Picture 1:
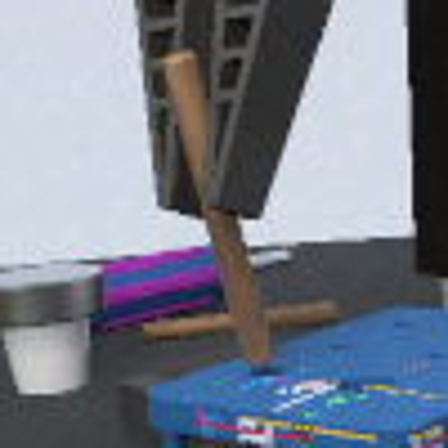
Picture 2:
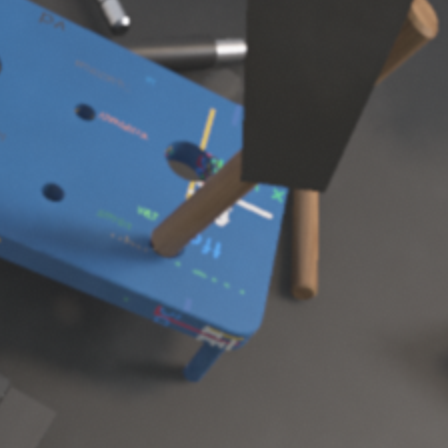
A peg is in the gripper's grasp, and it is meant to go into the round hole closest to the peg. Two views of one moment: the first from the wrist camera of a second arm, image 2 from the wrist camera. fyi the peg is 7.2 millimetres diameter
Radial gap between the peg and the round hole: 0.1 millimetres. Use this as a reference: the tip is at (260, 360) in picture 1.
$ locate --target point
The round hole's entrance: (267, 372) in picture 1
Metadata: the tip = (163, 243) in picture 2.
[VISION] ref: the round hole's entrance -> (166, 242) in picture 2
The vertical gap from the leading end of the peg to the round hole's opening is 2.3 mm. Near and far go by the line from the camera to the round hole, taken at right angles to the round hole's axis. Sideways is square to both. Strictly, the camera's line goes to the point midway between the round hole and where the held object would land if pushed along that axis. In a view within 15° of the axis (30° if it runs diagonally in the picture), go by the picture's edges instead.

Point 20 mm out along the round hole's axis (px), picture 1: (260, 283)
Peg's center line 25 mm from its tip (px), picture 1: (232, 256)
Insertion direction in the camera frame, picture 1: [0.06, 0.95, 0.32]
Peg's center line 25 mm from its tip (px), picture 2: (234, 180)
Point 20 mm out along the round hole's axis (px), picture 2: (201, 181)
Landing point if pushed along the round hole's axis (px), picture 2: (159, 249)
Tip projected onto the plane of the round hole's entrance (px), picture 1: (261, 370)

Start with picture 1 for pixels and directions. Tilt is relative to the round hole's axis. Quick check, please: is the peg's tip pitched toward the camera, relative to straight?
No

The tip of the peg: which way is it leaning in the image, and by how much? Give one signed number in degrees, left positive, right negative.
-9.9°

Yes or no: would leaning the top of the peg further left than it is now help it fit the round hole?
no

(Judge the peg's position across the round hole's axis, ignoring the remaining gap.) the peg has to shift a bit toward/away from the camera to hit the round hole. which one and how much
toward, 2.6 mm

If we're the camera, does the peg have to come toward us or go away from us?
toward us

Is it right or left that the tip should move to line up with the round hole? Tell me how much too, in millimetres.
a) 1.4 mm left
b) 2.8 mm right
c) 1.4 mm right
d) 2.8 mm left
c

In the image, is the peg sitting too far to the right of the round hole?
No
